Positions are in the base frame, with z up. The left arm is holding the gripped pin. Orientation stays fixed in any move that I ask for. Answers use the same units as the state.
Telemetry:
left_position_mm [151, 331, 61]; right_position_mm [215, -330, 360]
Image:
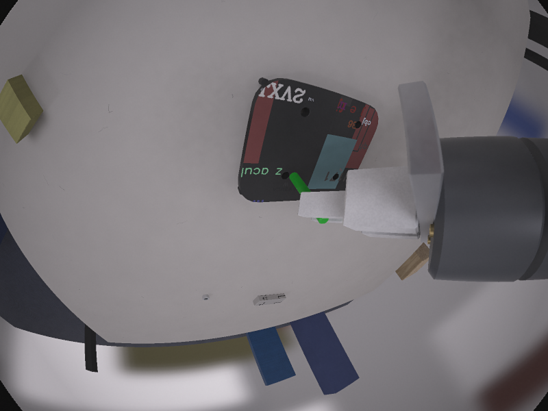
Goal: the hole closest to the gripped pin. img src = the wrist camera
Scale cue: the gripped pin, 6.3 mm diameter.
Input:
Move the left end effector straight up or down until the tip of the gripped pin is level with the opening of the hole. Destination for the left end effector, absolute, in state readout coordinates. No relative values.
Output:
[151, 331, 44]
